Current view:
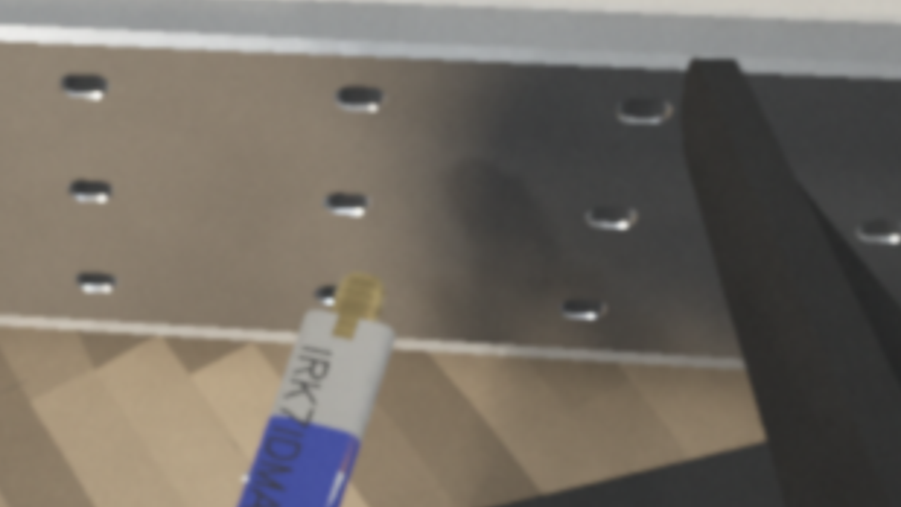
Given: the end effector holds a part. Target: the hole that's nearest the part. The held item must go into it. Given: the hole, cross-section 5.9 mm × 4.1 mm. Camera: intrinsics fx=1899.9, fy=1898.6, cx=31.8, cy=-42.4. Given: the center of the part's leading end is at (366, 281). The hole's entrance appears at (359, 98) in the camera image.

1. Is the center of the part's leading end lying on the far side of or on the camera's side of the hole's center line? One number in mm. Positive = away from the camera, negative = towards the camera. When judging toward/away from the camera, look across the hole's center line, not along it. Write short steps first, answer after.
Tip at (366, 281), hole at (359, 98)
Gap along the axis ≈ 29.2 mm
Pushed straight in, it lands at (362, 76)
Its miss has a component of 21.3 px towards the camera
Scale that way ≈ 4.93 px/mm
Offset = 21.3 / 4.93 = 4.3 mm
So: -4.3
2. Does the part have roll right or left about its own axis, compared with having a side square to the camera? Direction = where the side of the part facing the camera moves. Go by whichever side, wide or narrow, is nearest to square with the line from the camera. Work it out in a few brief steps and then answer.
Across its tip, its midline runs from (348, 277) to (383, 284)
Square to the camera, that would run from (348, 274) to (383, 287)
So it's rolled about 15° left
So: Left
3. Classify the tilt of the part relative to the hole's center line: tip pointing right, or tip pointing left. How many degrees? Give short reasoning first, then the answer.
Tip at (366, 281)
20 mm back along its center line: (315, 427)
If it were straight, that would be at (368, 443)
The difference has a component of 52.7 px left
At about 9.56 px/mm, that's 52.7 / 9.56 = 5.5 mm
Its tail end leans asin(5.5 / 20) = 16° that way, so its tip points right
So: Right, 16 deg
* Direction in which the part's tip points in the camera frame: [0.38, -0.67, 0.64]
